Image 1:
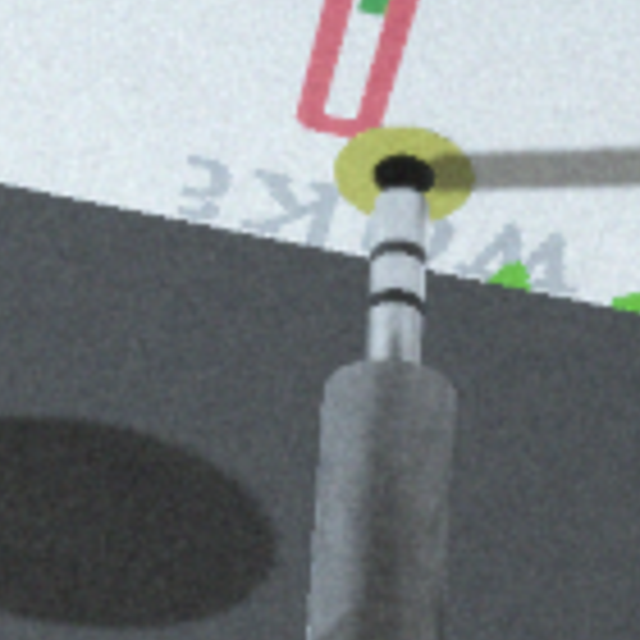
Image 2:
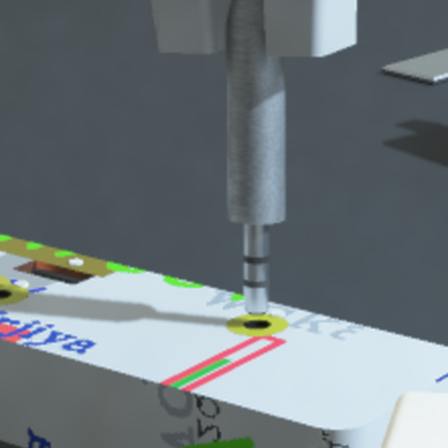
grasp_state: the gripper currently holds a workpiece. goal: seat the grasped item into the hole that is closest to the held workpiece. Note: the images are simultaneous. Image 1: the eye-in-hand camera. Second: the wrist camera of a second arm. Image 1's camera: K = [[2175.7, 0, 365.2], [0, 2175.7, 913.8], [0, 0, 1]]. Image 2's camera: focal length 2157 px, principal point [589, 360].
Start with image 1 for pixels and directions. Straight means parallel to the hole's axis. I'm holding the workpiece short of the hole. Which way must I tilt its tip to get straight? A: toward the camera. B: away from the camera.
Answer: B

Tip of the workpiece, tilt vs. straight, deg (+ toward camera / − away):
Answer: 5°

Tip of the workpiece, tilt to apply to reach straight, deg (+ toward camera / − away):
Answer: -5°
